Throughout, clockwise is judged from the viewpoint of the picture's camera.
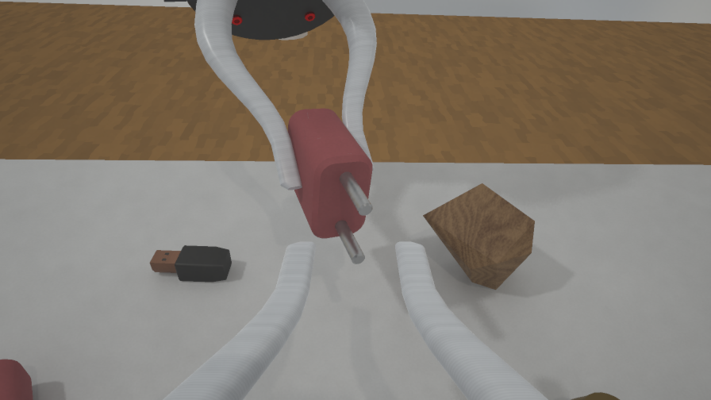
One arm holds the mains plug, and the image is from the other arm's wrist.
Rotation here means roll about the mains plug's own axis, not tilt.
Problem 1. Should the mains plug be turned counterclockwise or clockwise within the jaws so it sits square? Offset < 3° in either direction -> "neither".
Counterclockwise
